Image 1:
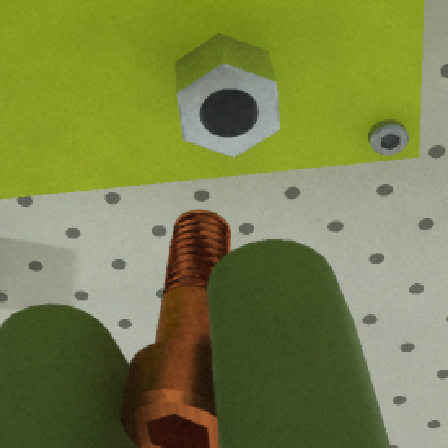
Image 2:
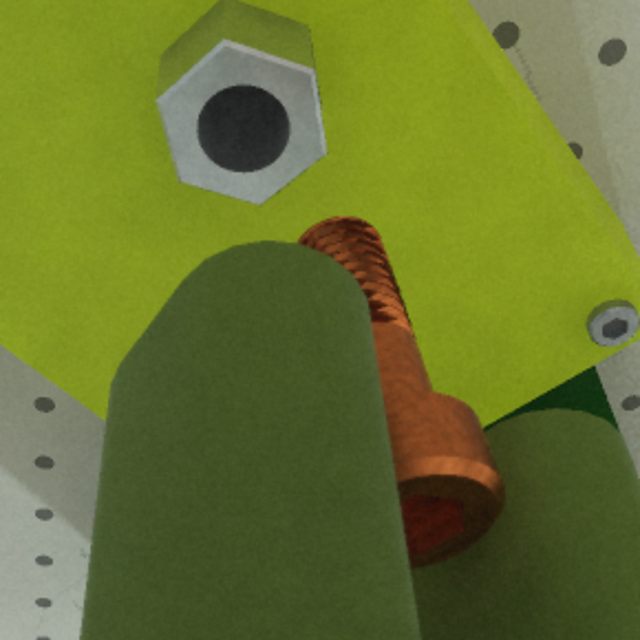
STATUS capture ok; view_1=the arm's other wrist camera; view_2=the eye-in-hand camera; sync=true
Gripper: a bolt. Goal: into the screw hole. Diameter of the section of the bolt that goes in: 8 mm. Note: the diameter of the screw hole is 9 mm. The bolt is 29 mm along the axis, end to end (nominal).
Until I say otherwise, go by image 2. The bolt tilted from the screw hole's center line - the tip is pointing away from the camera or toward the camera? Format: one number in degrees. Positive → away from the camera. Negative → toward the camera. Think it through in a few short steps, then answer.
Tip at [336, 252]
20 mm back along its center line: [388, 428]
If it were straight, that would be at [357, 413]
The difference has a component of 19.1 px away from the camera
At about 10.12 px/mm, that's 19.1 / 10.12 = 1.9 mm
Its back end leans asin(1.9 / 20) = 5° that way, so its tip points toward the camera
Final answer: -5

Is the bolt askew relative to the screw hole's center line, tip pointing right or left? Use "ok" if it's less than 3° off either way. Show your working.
Tip at [336, 252]
20 mm back along its center line: [388, 428]
If it were straight, that would be at [357, 413]
The difference has a component of 31.8 px right
At about 14.04 px/mm, that's 31.8 / 14.04 = 2.3 mm
Its back end leans asin(2.3 / 20) = 7° that way, so its tip points left
Final answer: left

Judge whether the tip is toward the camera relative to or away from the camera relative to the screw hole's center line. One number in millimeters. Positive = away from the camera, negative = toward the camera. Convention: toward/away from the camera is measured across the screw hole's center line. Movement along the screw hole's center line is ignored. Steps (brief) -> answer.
Image 2: tip at [336, 252], screw hole at [243, 130]
Image 1: tip at [202, 229], screw hole at [229, 113]
Let g be the gap along the axis, d the offset away from image 2's camera, and s the offset to the right in image 2
s ≈ 7.5 mm
In image 2 it looks 9.8 mm out along the axis: 0.46 g + 0.88 d - 0.07 s = 9.8
In image 1 it looks 14.9 mm out along the axis: 0.56 g - 0.51 d + 0.66 s = 14.9
Solving: g = 19.3 mm, d = 1.7 mm
Final answer: +1.7
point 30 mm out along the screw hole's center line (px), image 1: [250, 254]
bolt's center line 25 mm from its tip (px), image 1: [182, 401]
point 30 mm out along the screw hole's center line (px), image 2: [247, 322]
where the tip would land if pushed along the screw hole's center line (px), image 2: [321, 138]
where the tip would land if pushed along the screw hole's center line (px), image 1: [195, 144]

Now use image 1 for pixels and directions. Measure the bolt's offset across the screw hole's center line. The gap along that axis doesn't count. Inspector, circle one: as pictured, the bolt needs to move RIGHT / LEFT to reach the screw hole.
Right

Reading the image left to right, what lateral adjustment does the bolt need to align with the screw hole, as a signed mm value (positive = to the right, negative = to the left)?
+5.7 mm
